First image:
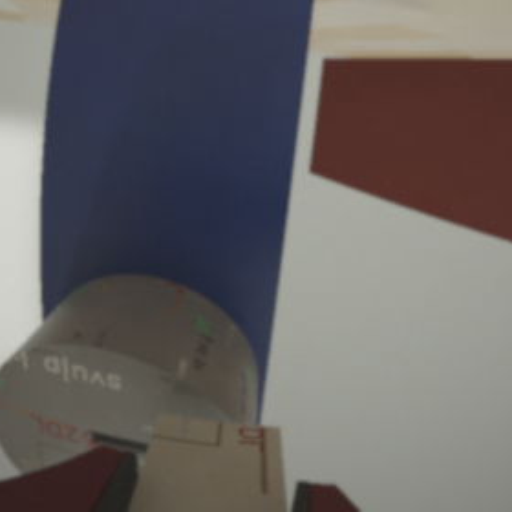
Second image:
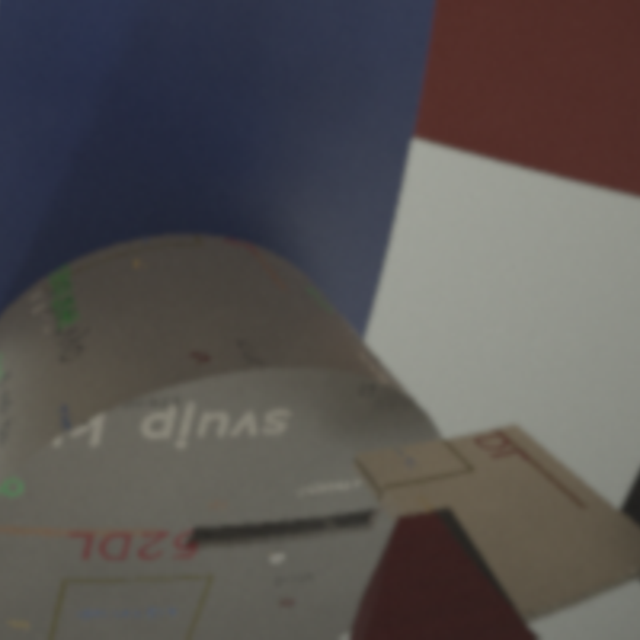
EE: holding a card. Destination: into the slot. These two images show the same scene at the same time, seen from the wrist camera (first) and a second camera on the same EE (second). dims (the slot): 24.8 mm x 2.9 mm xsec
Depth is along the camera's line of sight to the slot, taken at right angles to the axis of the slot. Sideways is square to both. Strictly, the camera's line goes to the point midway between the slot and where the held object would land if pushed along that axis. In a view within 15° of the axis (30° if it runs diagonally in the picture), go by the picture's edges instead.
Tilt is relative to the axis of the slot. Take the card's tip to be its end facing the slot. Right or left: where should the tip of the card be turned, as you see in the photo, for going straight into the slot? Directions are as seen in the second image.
right
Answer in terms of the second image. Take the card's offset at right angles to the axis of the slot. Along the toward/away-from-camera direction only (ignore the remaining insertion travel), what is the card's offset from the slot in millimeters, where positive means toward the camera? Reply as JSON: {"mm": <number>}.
{"mm": 1}
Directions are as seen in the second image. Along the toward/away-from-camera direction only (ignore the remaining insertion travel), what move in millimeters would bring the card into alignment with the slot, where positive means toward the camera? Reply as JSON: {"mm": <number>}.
{"mm": -1}
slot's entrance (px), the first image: (144, 449)
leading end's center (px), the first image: (219, 425)
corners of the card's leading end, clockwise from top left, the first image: (159, 412), (280, 426), (279, 433), (159, 420)
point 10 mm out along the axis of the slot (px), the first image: (134, 479)
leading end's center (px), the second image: (438, 445)
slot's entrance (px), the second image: (286, 530)
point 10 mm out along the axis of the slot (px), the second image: (311, 581)
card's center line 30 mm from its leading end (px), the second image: (575, 586)
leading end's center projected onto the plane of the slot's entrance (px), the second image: (428, 433)
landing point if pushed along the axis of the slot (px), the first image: (220, 416)
